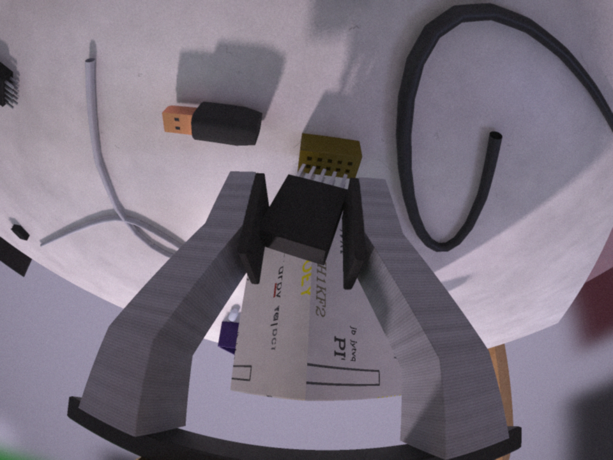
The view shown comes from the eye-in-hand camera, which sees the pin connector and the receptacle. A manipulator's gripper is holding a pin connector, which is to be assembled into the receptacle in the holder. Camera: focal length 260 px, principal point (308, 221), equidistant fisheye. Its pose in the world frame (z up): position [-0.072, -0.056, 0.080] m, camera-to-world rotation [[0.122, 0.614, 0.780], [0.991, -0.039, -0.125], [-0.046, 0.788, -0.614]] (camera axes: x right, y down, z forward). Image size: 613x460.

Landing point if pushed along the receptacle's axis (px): (324, 162)
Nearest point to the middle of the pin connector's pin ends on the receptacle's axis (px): (329, 176)
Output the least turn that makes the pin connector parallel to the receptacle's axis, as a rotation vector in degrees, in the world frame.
[-16, 2, 0]
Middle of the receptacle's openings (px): (329, 165)
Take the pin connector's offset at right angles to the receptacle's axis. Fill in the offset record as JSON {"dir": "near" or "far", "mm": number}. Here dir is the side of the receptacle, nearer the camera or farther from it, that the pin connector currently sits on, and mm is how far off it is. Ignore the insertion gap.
{"dir": "near", "mm": 1.1}
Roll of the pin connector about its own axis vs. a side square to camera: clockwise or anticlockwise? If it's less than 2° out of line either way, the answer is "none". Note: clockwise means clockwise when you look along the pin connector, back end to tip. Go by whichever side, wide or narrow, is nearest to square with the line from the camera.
Anticlockwise
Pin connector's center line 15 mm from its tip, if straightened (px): (324, 208)
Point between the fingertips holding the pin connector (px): (306, 196)
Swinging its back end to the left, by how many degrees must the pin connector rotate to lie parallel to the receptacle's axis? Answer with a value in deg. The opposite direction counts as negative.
-16.3
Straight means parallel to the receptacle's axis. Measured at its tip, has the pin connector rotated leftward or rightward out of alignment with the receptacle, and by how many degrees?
Rightward, 16.3°
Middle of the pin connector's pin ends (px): (324, 174)
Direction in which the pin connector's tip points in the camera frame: [0.32, -0.75, 0.58]
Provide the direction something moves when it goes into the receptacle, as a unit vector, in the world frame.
[0.00, 0.00, -1.00]
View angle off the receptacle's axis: 39.6°
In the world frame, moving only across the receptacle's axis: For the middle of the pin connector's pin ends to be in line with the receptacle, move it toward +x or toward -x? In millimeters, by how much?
1.2 mm +x
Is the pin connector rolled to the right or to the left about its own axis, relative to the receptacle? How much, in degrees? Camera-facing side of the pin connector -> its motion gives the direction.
5.0° left
